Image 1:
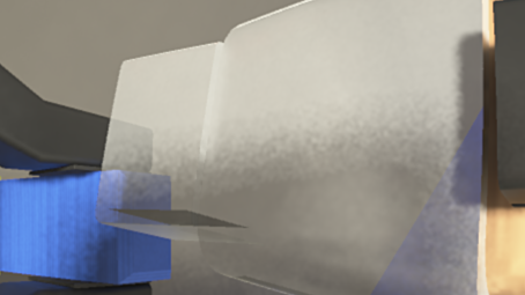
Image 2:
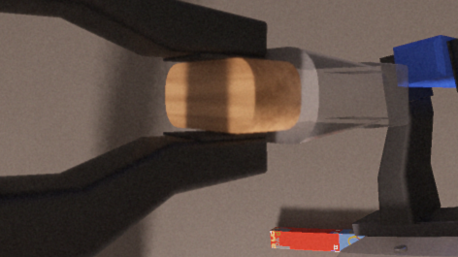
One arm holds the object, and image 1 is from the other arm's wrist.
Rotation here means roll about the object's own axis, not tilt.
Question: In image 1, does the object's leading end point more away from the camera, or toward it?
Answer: away
